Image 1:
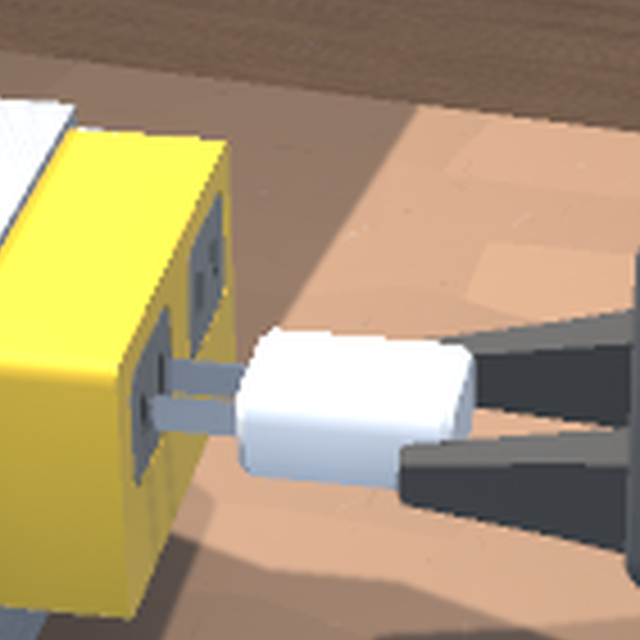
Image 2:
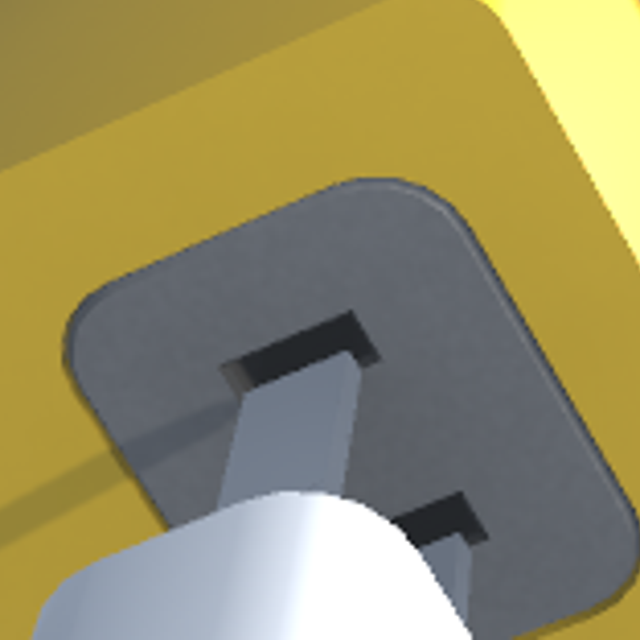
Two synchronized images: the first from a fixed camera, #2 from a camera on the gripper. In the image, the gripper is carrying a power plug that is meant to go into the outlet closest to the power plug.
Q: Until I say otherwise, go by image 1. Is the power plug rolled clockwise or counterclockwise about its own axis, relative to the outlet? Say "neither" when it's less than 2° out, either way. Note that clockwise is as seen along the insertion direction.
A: neither
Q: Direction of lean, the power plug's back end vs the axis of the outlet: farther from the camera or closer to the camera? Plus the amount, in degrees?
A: 0°
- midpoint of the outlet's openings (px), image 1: [152, 394]
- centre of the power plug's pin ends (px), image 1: [160, 393]
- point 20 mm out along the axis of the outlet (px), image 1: [263, 404]
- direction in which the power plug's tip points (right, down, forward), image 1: [-0.99, -0.08, 0.13]
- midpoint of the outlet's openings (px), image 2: [355, 453]
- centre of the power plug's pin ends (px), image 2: [360, 469]
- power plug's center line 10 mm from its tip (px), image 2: [337, 614]
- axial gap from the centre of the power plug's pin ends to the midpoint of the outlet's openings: 1.4 mm
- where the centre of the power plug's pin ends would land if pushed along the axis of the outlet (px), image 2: [363, 450]
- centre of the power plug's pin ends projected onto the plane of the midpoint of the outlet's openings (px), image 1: [152, 392]
